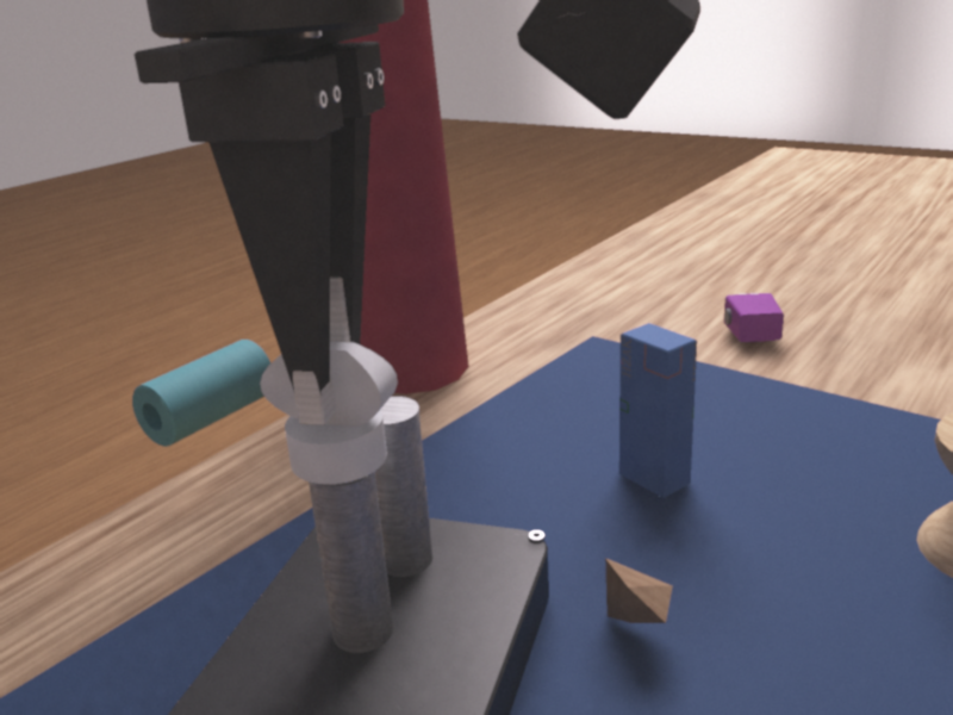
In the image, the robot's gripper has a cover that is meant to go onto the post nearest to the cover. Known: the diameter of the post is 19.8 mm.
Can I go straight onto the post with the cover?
Yes. It's lined up and straight, so slide it straight on.
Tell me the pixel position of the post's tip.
(340, 469)
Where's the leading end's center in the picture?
(339, 459)
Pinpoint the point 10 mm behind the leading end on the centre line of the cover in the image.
(335, 429)
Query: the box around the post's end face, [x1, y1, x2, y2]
[307, 452, 373, 487]
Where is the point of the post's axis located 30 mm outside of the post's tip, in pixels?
(328, 378)
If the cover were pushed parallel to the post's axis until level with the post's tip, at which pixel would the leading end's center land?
(340, 469)
